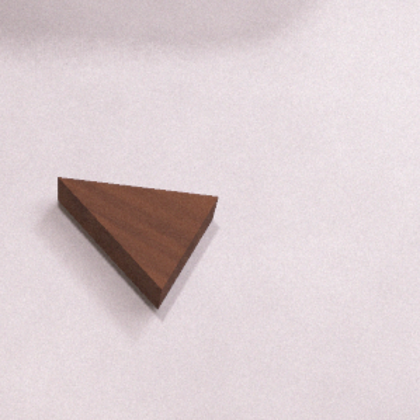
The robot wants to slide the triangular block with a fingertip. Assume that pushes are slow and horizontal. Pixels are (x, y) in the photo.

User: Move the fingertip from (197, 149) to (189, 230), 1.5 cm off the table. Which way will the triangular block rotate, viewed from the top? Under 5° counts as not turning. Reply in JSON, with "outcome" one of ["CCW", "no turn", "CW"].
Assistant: {"outcome": "CW"}
